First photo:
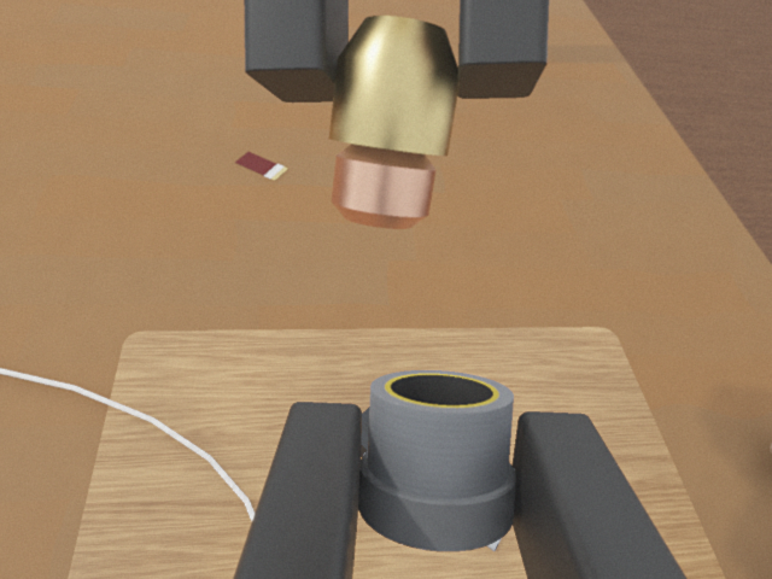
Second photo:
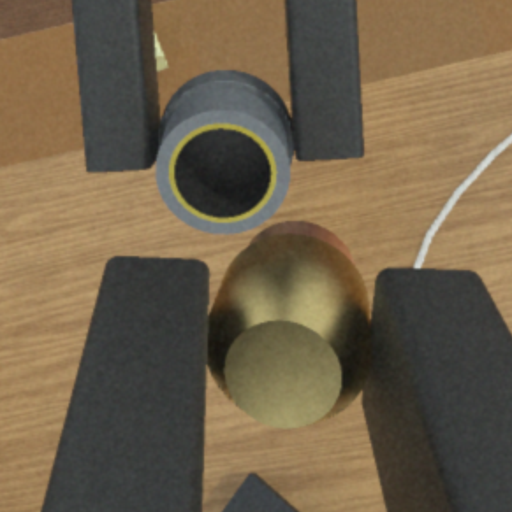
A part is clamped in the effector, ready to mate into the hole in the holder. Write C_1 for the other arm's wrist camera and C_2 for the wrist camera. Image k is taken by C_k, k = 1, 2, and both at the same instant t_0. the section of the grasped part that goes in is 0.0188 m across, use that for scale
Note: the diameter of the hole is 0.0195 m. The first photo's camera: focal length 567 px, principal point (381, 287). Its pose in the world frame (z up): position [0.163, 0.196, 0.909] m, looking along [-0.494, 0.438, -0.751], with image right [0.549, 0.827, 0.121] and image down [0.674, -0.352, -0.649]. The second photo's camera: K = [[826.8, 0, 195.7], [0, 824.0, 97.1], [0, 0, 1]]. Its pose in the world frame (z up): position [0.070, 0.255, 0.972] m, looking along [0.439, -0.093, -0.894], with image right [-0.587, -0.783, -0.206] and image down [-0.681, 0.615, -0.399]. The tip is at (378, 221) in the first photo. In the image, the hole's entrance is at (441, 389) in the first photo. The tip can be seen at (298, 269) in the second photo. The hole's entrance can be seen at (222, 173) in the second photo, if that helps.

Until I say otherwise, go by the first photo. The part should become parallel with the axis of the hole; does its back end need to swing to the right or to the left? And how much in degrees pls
6° left
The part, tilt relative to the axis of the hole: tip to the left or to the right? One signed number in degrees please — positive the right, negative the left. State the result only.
-6
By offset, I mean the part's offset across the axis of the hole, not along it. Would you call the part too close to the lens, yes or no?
No
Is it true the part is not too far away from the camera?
No
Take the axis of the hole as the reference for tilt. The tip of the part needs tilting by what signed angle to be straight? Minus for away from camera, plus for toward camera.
+8°
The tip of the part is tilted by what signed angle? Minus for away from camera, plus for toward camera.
-8°
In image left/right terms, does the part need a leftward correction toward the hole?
No
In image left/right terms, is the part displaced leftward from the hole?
Yes
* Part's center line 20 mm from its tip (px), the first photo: (393, 113)
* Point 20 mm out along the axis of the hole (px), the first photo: (446, 284)
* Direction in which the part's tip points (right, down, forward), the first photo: [-0.14, 0.95, 0.26]
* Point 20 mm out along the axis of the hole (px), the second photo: (218, 218)
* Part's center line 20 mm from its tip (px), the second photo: (290, 322)
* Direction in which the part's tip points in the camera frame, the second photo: [0.18, -0.17, 0.97]
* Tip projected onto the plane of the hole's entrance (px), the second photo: (290, 191)
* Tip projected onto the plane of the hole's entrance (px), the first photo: (372, 379)
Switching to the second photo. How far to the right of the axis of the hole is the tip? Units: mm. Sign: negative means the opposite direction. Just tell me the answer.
13.5
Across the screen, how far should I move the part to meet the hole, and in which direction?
13.5 mm to the left
